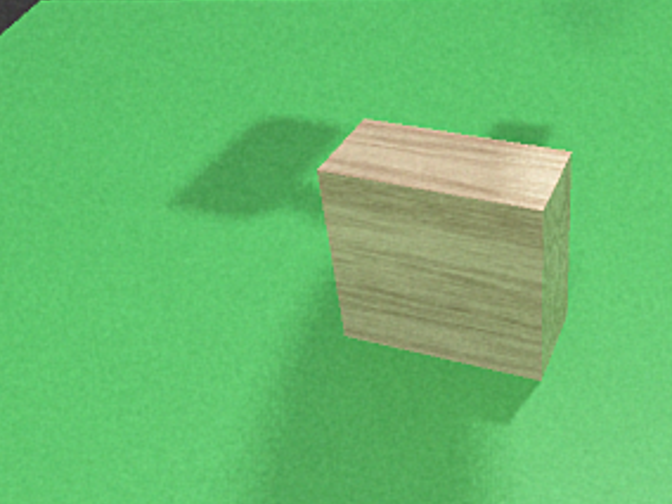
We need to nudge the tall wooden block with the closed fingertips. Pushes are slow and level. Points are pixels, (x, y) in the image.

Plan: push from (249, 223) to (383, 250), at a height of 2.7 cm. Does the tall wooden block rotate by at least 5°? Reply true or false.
false
